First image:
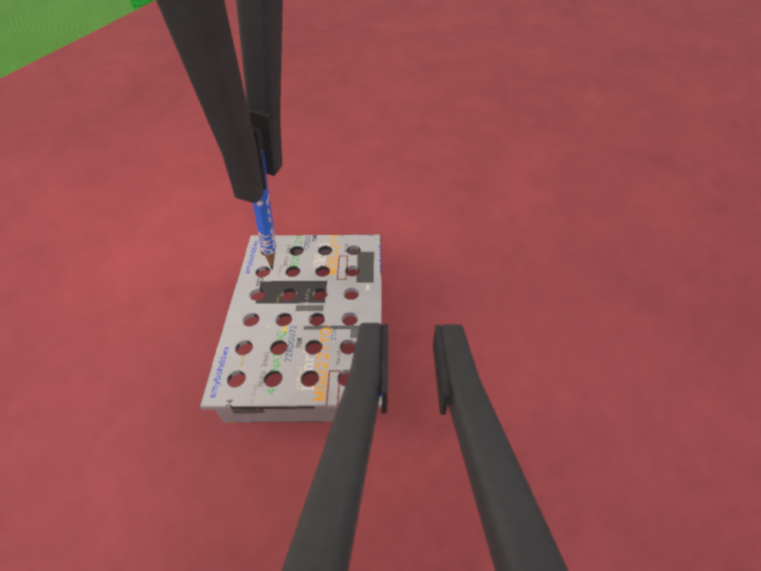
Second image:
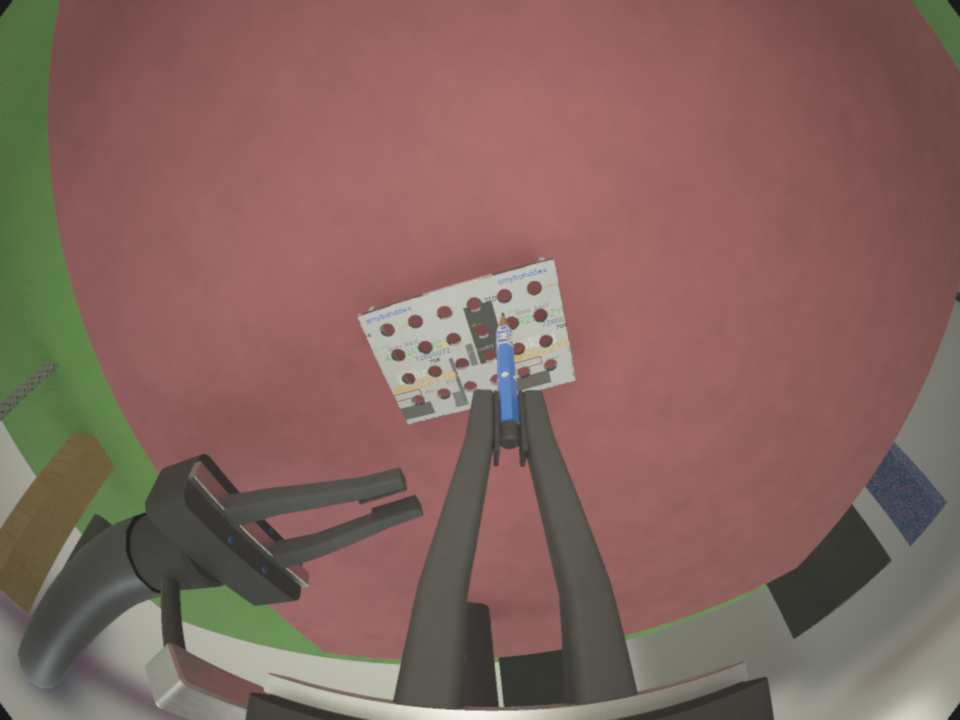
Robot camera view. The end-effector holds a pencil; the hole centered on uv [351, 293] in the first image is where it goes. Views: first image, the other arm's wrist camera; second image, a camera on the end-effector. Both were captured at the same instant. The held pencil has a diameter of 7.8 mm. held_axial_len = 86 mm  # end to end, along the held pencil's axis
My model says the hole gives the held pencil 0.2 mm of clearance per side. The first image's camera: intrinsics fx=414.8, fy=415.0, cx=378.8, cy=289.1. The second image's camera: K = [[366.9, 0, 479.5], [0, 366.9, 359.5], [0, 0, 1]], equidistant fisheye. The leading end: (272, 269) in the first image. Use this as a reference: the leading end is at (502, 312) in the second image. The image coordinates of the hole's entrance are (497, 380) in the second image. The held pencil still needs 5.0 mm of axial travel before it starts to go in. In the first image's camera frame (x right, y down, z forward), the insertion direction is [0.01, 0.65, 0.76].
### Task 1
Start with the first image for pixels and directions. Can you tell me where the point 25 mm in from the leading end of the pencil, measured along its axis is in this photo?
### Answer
(267, 239)

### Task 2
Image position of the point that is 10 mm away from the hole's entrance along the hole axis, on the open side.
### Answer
(350, 280)

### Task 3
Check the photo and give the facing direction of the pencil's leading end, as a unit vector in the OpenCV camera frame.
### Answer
[-0.12, 0.55, 0.83]

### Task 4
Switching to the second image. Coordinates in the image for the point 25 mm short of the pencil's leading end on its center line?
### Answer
(504, 340)

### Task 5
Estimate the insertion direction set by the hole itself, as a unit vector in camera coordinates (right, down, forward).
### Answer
[-0.07, -0.49, 0.87]

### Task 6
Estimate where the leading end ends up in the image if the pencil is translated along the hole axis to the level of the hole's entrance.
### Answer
(501, 309)

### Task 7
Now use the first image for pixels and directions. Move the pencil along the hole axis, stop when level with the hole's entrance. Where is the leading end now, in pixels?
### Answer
(274, 275)

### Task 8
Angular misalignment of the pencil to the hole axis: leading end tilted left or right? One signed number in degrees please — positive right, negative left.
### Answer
-5

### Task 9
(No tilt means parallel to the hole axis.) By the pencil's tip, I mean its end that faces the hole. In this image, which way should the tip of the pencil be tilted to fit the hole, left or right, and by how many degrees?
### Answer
Right, 5 degrees

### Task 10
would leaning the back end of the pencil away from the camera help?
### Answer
yes

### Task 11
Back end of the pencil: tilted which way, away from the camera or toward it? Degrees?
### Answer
Toward the camera, 9°

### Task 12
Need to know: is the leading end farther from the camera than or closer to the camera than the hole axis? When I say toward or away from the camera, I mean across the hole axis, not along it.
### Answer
Farther

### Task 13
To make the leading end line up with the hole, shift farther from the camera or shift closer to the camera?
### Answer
Closer

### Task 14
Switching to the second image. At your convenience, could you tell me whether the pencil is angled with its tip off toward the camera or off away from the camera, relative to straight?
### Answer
Toward

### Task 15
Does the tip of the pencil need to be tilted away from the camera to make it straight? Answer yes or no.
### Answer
yes
